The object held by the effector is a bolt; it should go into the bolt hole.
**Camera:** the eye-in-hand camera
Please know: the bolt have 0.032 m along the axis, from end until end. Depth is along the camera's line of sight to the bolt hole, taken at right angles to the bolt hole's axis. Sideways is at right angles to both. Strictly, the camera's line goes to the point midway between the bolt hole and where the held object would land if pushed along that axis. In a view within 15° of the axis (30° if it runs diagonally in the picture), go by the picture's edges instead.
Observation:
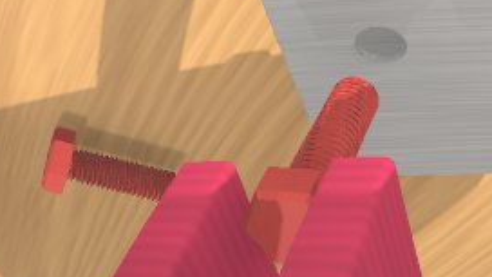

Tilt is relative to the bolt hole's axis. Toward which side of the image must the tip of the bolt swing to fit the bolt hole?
Left
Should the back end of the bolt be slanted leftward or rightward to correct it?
It should be slanted rightward.
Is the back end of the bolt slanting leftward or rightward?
It slants leftward.
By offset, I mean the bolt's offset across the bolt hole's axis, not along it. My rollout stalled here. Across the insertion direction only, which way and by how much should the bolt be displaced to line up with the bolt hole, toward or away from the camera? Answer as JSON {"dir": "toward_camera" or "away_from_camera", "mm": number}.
{"dir": "toward_camera", "mm": 4}
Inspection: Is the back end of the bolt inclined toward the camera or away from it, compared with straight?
The back end is inclined 17° toward the camera.
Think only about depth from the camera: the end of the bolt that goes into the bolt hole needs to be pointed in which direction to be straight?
Toward the camera
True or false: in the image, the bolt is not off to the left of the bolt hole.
False
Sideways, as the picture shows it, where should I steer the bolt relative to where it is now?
Further right
